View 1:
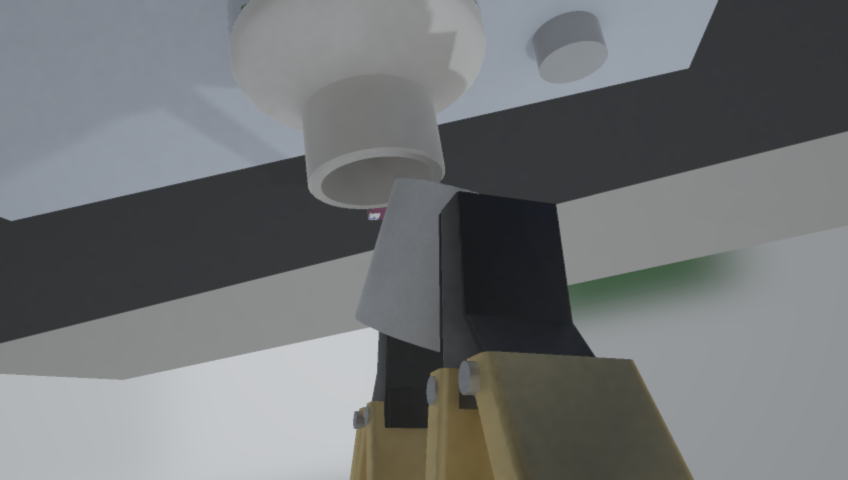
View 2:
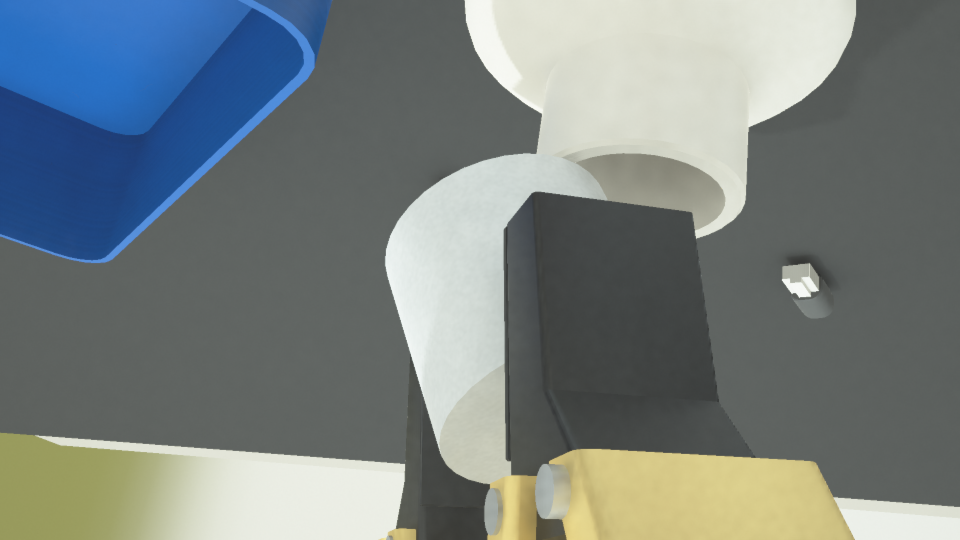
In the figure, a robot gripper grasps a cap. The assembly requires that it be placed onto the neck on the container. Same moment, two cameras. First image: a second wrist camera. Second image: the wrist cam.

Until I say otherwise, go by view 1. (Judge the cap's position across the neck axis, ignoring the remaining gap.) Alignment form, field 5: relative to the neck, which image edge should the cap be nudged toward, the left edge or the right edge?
Left edge

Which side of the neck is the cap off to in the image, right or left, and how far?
Right, 20 mm

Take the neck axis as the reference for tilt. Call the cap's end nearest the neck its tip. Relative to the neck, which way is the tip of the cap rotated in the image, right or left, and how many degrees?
Right, 25 degrees

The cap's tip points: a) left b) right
b

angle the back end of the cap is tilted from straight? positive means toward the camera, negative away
-16°

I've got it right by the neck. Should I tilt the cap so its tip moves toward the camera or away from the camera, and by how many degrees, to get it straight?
Tip away from the camera, 16°

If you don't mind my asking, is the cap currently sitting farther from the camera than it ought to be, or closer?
closer

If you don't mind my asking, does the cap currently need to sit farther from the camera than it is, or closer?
farther
